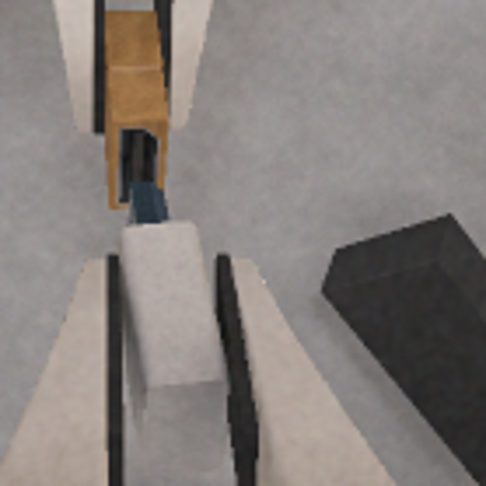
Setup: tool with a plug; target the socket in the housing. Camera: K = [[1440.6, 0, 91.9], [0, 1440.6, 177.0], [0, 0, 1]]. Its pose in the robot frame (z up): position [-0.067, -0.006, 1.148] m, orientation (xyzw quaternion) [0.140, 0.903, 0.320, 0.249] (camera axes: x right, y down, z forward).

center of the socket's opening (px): (138, 166)
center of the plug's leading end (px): (145, 216)
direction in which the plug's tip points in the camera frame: [-0.11, -0.72, 0.69]
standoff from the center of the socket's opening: 1.12 cm
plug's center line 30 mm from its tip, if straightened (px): (163, 407)
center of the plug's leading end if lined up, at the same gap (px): (144, 227)
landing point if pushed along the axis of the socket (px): (139, 155)
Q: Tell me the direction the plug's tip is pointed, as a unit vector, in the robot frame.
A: [0.40, -0.24, -0.89]
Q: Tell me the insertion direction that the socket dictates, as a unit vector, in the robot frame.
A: [0.34, -0.21, -0.91]
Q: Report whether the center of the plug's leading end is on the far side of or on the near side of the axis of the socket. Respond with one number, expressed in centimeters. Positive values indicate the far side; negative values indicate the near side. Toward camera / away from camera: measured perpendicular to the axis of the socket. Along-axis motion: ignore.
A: -0.21
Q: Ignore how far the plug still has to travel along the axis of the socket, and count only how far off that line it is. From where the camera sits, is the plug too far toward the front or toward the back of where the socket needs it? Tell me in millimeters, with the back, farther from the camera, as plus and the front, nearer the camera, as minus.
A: -2.1 mm
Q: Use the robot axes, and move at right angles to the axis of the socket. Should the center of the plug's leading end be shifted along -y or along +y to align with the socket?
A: +y
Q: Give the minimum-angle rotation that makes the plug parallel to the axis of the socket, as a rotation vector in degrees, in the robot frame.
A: [2, 3, 0]
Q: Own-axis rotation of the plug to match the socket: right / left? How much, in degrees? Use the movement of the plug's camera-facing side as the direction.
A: right, 1 degree
